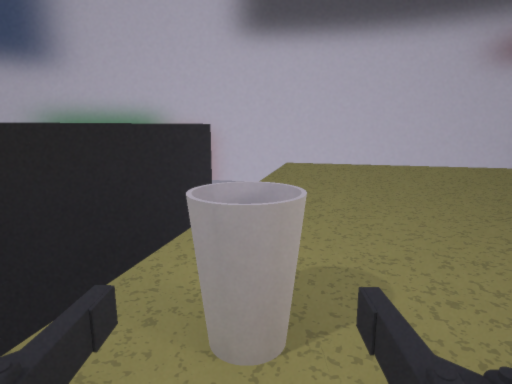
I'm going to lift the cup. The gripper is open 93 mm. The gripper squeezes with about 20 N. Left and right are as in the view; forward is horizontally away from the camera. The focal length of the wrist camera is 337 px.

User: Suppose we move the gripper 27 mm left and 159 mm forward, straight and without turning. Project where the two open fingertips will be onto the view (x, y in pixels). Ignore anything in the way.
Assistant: (161, 206) and (270, 207)

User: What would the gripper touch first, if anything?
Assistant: The cup

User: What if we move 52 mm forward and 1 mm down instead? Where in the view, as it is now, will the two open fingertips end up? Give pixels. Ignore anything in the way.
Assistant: (155, 256) and (328, 257)

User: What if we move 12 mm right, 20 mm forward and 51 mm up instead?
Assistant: (154, 166) and (378, 166)

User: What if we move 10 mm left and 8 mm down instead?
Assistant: (94, 323) and (331, 326)

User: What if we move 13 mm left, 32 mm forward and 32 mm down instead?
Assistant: (122, 329) and (308, 330)

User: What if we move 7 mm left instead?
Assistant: (98, 305) and (338, 307)

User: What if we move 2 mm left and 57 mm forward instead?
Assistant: (155, 250) and (323, 251)

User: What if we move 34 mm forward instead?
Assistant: (144, 267) and (336, 269)
